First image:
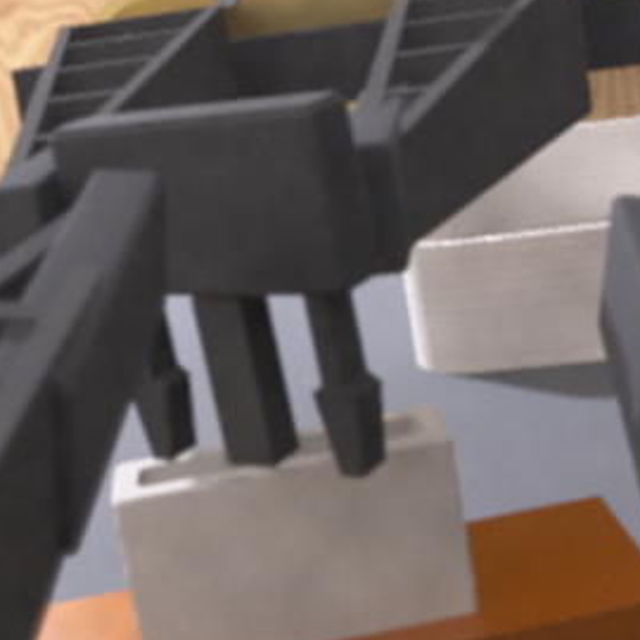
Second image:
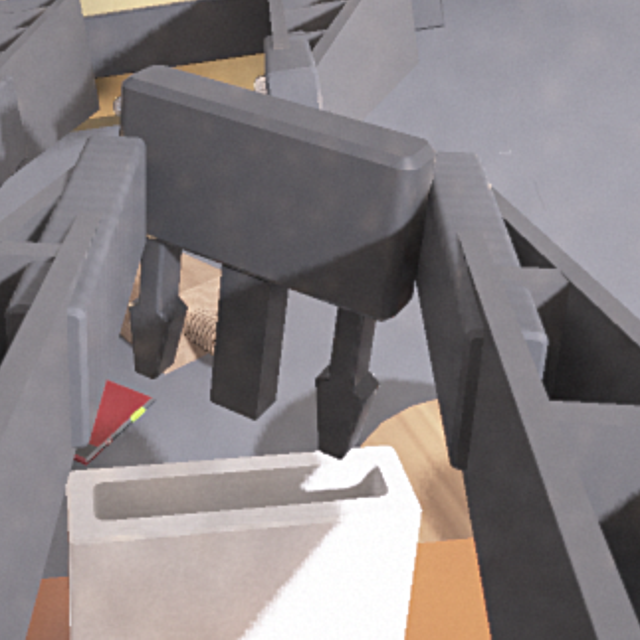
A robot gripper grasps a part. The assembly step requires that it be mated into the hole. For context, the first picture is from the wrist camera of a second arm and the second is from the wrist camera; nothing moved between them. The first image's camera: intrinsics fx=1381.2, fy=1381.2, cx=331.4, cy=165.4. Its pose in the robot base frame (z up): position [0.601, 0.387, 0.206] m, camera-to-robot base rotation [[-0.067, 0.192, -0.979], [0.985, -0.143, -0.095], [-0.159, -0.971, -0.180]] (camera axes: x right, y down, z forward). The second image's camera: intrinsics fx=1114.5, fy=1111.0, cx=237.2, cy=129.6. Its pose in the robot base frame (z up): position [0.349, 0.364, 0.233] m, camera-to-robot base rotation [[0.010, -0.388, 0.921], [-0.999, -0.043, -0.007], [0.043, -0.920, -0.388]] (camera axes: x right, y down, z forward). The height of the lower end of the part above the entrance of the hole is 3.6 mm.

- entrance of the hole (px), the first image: [279, 450]
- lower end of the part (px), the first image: [265, 459]
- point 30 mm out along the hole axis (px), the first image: [235, 202]
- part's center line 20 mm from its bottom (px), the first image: [226, 284]
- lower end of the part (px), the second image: [242, 404]
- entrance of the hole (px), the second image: [241, 489]
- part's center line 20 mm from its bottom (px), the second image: [257, 260]
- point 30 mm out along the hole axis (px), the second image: [254, 259]
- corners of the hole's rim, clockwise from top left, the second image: [91, 483], [376, 460], [392, 496], [94, 521]
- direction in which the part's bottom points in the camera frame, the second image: [-0.08, 0.92, 0.38]
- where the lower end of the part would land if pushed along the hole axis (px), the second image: [241, 428]
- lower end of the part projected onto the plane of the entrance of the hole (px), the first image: [270, 490]

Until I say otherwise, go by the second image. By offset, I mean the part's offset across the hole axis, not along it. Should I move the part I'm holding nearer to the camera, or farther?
I should move it nearer.

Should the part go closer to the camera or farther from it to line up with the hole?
Closer

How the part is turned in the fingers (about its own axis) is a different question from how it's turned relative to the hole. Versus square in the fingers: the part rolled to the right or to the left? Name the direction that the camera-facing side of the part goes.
left

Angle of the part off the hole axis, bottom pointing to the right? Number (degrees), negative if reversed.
-2

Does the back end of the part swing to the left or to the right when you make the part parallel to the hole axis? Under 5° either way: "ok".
ok

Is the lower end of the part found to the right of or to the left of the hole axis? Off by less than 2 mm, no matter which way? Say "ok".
ok

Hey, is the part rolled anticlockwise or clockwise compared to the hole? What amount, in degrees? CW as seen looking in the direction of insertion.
40° clockwise
